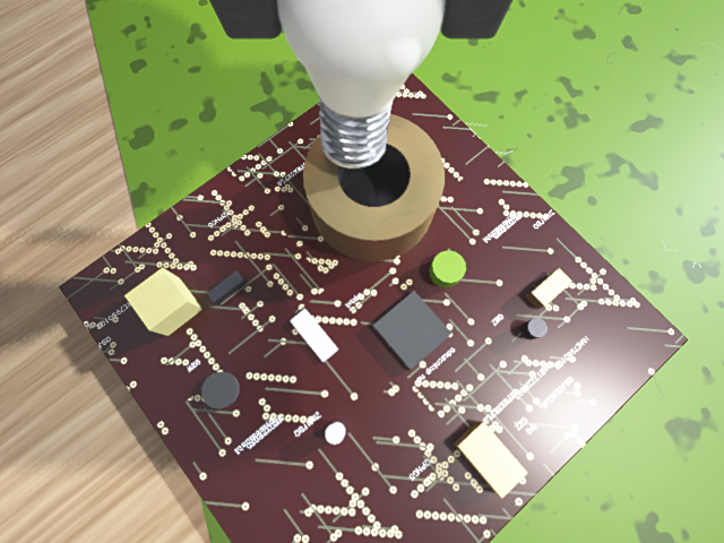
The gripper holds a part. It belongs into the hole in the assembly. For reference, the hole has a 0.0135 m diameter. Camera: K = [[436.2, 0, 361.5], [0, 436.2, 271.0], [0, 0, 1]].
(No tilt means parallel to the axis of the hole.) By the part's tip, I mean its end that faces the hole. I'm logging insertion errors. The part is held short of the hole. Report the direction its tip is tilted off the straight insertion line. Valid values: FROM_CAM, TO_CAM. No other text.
TO_CAM

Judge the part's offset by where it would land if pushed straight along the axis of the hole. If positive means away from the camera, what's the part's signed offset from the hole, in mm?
+4.4 mm

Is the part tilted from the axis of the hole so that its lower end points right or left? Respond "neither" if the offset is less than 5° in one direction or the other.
neither

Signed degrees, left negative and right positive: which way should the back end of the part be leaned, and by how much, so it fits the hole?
-3°

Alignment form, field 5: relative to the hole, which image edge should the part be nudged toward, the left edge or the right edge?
Right edge

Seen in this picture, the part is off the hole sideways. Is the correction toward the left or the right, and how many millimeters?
Toward the right, 3.9 mm

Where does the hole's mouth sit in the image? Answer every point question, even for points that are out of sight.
[374, 173]

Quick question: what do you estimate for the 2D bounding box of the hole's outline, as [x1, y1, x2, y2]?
[337, 141, 410, 207]

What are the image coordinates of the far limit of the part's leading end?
[353, 122]

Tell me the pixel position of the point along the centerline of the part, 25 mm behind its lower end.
[361, 7]

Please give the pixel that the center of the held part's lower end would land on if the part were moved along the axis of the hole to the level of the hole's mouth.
[353, 152]

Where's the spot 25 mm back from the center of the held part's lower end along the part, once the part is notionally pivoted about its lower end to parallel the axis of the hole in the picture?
[349, 37]
